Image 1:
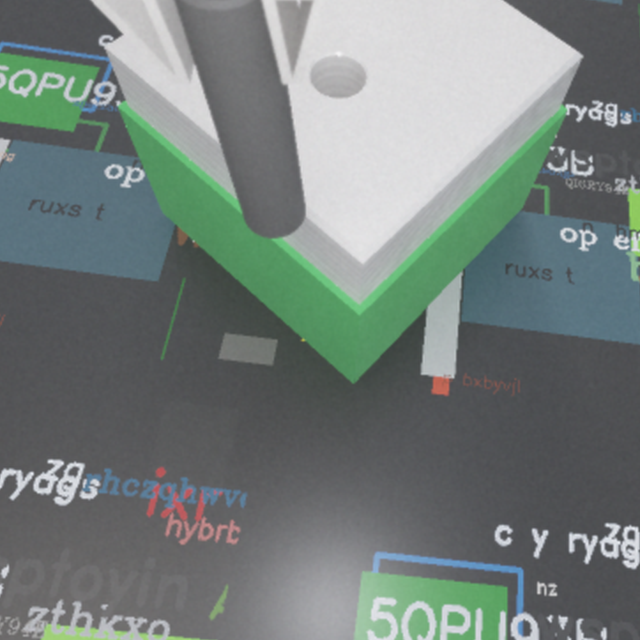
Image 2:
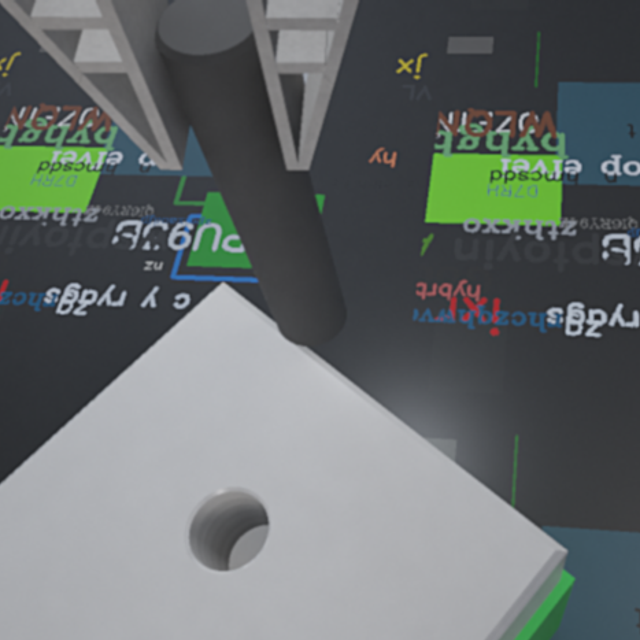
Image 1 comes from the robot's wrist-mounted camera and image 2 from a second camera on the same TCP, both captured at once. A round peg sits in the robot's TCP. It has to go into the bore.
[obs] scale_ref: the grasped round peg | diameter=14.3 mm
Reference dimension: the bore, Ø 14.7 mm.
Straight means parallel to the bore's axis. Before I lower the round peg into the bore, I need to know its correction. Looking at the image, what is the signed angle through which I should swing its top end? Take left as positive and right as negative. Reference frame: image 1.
-2°

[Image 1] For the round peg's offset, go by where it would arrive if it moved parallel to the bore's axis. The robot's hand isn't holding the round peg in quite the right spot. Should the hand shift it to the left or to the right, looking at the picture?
It should shift it to the right.

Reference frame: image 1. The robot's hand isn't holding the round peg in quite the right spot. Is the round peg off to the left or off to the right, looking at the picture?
It's off to the left.

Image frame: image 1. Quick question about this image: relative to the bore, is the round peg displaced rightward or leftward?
It's displaced leftward.

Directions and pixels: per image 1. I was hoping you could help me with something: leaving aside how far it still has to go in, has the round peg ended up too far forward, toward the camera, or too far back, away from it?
forward
